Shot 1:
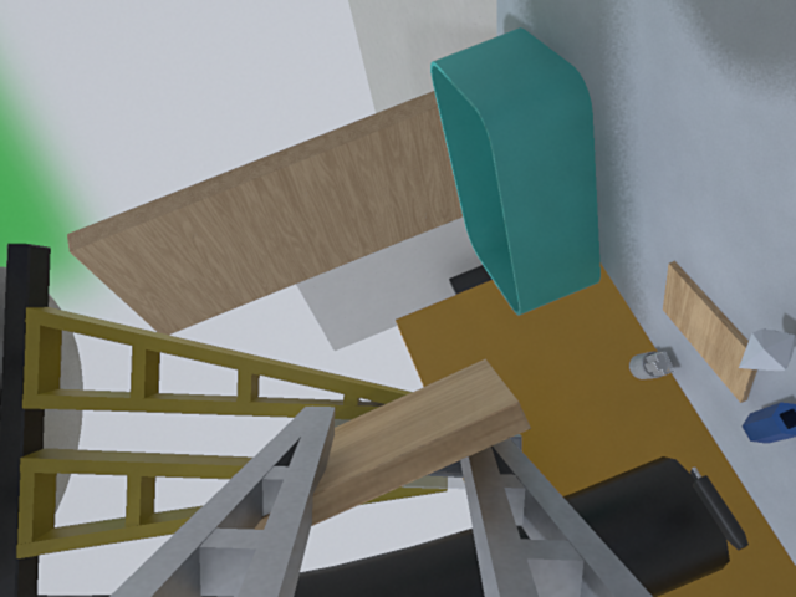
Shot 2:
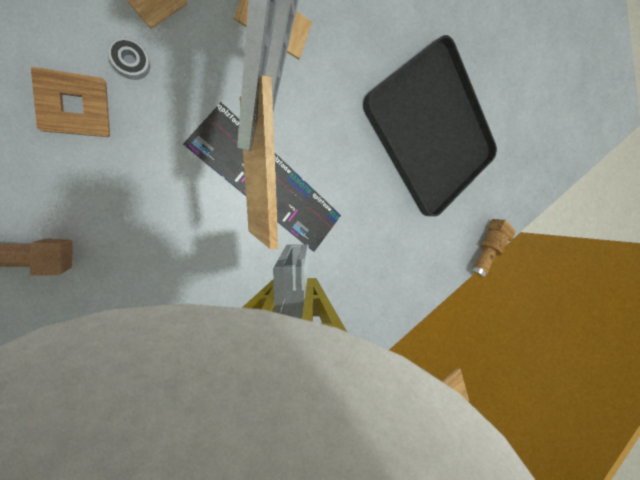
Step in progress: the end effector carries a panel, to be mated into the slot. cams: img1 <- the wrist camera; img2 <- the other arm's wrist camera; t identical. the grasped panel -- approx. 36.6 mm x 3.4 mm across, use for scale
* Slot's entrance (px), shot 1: (420, 460)
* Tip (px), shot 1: (410, 401)
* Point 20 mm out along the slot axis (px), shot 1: (423, 485)
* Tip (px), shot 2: (261, 239)
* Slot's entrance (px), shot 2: (293, 253)
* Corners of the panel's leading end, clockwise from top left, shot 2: (248, 231), (255, 231), (278, 248), (270, 249)
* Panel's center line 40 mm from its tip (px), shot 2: (256, 148)
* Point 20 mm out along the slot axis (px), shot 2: (292, 211)
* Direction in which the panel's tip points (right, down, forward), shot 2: [0.00, 0.97, 0.25]
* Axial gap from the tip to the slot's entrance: 8 mm
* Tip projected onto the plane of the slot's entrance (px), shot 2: (262, 255)
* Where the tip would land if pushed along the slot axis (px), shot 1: (409, 396)
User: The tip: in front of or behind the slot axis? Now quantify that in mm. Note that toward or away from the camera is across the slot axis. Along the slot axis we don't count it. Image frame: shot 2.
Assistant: In front, 1 mm
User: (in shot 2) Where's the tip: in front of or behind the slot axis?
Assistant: In front
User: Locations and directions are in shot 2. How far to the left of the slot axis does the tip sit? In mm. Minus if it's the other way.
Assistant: 15
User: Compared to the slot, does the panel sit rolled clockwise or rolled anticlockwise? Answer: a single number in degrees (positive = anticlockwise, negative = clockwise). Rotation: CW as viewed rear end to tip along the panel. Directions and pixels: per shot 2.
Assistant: 26.9
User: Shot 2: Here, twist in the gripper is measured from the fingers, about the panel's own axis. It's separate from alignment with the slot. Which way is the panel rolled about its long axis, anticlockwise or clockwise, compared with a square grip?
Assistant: Anticlockwise
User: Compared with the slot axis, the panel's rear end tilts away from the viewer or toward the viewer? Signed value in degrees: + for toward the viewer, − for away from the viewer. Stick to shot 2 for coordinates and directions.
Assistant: 3.7
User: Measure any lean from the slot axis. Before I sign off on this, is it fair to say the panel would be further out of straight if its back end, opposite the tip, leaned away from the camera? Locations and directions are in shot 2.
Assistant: No
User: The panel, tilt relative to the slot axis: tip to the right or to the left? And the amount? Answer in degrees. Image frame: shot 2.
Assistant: Right, 0.7 degrees
